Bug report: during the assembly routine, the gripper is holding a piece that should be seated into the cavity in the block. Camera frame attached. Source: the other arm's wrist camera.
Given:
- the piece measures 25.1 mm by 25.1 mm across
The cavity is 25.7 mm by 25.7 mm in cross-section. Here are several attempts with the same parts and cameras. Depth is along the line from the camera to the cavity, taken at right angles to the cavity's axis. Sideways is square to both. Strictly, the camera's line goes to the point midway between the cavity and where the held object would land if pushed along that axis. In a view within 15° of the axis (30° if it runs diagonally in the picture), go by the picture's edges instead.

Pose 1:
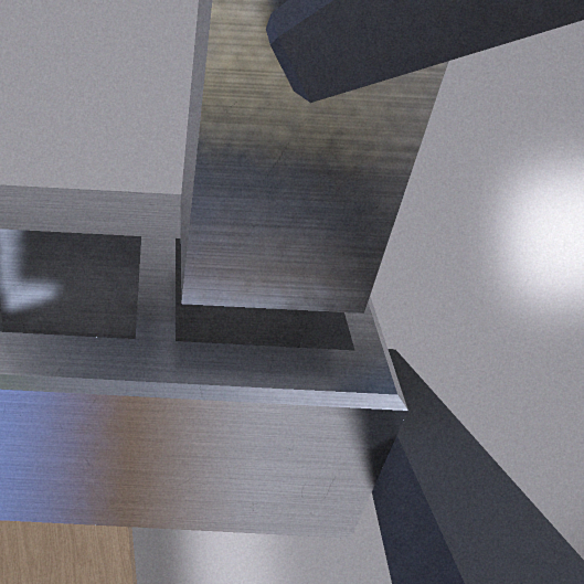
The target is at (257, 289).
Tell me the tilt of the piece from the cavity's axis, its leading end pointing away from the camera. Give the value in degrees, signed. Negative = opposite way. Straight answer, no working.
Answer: 0

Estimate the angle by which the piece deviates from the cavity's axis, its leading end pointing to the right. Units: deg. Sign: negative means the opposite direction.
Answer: 0

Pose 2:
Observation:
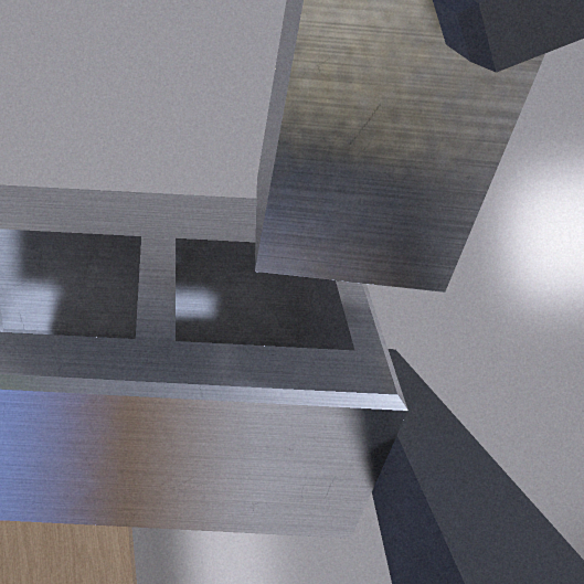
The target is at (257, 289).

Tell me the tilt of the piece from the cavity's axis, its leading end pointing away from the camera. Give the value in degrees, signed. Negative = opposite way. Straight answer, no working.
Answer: 0

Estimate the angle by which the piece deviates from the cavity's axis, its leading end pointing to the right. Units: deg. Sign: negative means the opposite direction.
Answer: 0

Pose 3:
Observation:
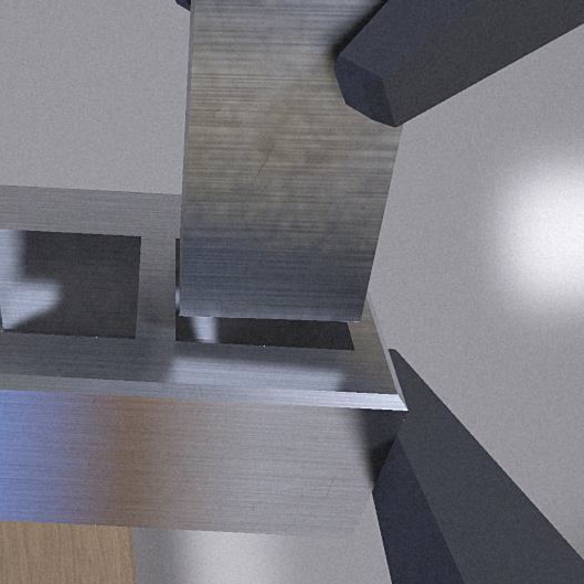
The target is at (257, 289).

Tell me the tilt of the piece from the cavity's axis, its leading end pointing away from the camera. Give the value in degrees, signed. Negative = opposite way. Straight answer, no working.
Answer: -9

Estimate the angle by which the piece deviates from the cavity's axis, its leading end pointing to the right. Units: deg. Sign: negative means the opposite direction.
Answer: 4

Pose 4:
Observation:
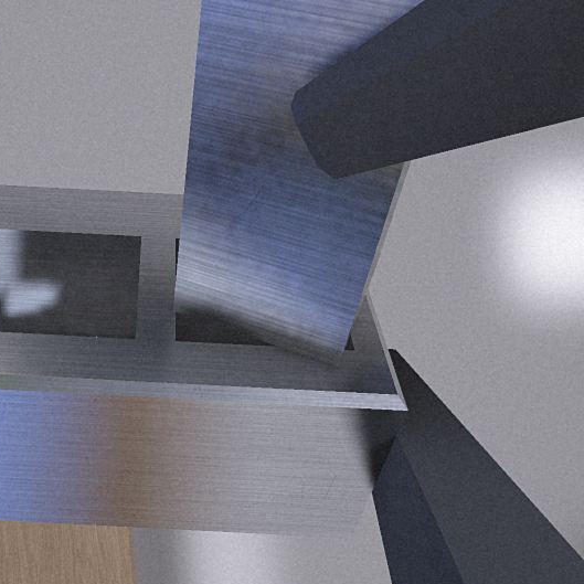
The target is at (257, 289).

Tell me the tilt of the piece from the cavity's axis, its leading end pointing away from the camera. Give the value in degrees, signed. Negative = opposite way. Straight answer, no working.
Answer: 0

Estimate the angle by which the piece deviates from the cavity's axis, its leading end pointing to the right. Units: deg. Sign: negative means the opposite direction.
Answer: 0

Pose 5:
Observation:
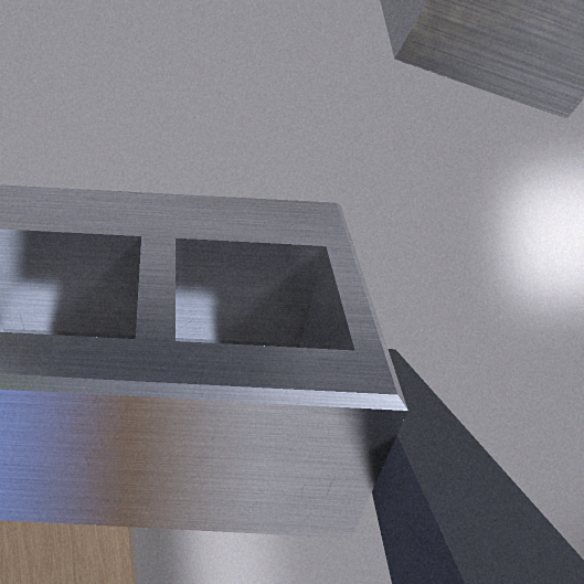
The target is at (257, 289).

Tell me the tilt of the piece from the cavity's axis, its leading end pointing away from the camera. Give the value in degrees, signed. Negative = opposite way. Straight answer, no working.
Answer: 2

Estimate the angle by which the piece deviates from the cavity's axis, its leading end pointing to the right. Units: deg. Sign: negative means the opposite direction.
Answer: -15

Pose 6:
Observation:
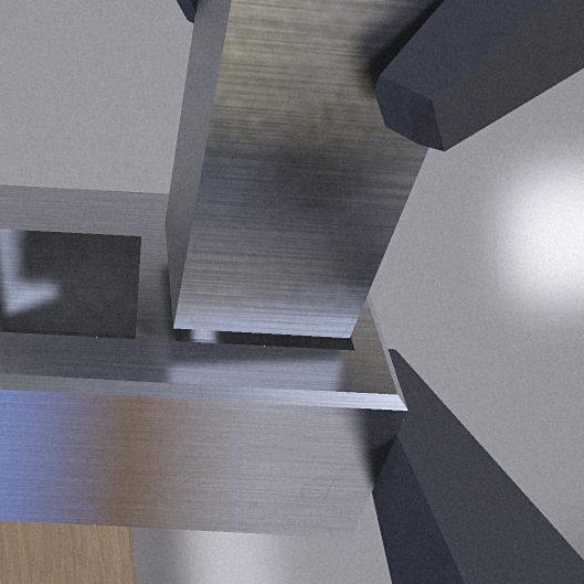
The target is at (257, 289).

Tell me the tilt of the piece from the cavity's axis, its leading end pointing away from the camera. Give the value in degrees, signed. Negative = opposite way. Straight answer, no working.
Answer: 0

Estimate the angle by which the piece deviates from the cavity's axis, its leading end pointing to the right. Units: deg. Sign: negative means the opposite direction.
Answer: -3

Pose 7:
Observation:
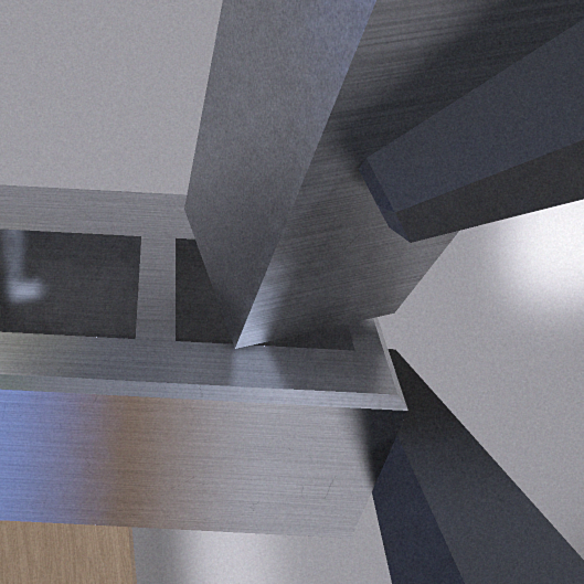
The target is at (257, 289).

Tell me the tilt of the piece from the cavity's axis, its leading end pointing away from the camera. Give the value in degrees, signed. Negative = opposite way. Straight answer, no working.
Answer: 19

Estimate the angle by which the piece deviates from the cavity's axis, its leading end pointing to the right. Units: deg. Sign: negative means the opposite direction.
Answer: -6

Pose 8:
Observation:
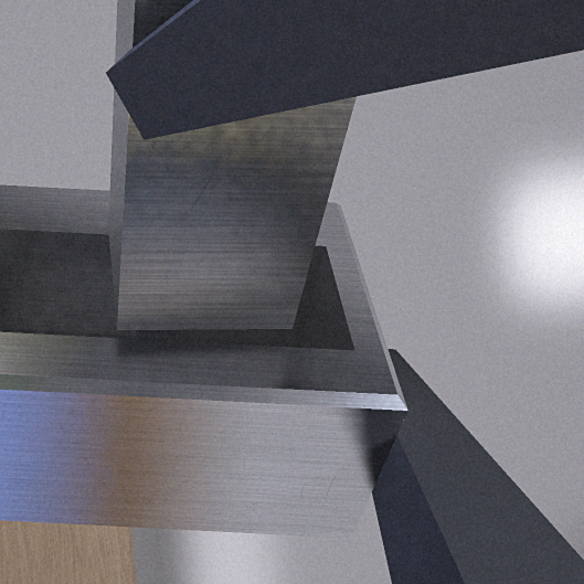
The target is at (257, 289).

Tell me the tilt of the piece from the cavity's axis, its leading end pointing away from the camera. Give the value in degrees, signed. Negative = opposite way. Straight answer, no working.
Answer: -1

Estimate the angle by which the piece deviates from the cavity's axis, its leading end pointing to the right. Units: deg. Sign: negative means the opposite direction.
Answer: -1
